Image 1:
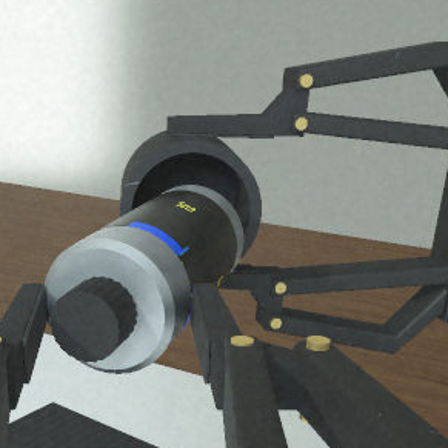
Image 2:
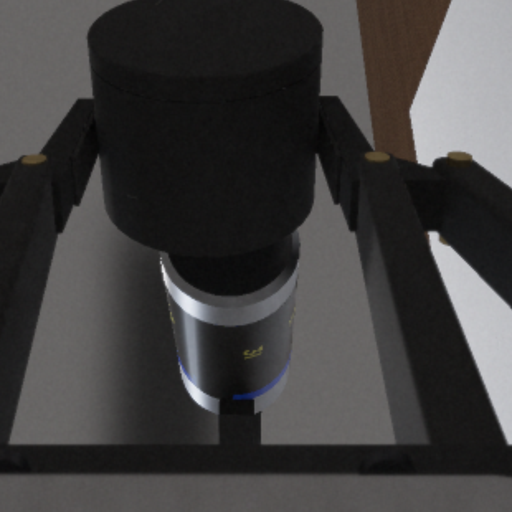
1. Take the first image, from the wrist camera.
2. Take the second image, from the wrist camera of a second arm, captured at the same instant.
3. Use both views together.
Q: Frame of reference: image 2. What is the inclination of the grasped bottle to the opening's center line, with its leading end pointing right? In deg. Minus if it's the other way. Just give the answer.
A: -1
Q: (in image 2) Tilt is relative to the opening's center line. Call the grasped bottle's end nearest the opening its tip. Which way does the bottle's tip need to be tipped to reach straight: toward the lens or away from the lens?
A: Away from the lens, by 21°.
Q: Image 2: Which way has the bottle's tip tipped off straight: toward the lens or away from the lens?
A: Toward the lens, by 21°.
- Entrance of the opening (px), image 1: (190,212)
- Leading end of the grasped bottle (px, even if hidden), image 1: (193,236)
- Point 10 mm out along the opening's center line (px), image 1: (193,219)
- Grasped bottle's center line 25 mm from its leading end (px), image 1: (171,254)
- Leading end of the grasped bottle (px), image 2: (229,239)
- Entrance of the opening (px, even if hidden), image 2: (208,190)
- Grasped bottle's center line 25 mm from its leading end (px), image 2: (231,286)
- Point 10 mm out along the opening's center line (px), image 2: (209,223)
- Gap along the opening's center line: 14.9 mm
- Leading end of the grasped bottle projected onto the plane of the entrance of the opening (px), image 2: (228,190)
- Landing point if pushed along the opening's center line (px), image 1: (189,226)
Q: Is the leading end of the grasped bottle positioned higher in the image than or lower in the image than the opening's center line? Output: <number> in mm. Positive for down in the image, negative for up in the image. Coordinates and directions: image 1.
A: 4.9
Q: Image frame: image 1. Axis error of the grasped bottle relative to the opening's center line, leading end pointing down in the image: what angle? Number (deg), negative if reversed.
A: 0
